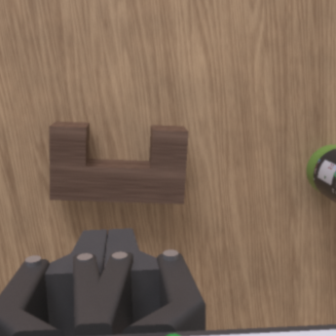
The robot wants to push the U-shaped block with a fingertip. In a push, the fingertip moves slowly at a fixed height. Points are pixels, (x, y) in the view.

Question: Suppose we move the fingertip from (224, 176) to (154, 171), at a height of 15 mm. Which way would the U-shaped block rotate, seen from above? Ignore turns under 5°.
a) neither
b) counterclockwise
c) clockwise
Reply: a
